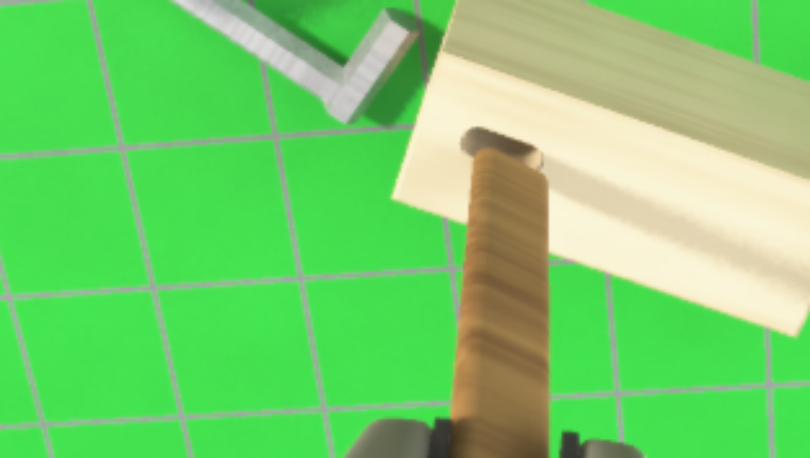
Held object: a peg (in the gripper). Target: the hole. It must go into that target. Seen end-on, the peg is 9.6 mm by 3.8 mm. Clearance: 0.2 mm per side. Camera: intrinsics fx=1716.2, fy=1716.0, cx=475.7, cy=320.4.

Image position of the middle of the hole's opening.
[501, 151]
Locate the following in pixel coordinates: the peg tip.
[510, 172]
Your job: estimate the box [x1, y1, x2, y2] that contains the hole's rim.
[461, 127, 541, 175]
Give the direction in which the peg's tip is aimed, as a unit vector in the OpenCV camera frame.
[0.03, -0.48, 0.88]
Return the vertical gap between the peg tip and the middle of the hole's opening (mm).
4.2 mm
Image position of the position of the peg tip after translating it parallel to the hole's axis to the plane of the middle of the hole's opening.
[513, 158]
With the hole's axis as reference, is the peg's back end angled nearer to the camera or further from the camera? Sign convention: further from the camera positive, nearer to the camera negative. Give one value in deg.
0
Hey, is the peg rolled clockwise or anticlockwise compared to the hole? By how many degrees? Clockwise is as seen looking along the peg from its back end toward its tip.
clockwise, 10 deg
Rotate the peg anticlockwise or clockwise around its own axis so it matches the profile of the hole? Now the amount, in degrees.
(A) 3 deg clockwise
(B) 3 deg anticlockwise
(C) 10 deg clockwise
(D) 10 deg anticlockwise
D
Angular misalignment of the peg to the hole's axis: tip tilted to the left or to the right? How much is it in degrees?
left, 3 deg
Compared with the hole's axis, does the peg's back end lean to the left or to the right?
right
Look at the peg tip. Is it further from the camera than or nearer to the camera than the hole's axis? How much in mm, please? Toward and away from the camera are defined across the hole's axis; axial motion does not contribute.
further, 0.6 mm
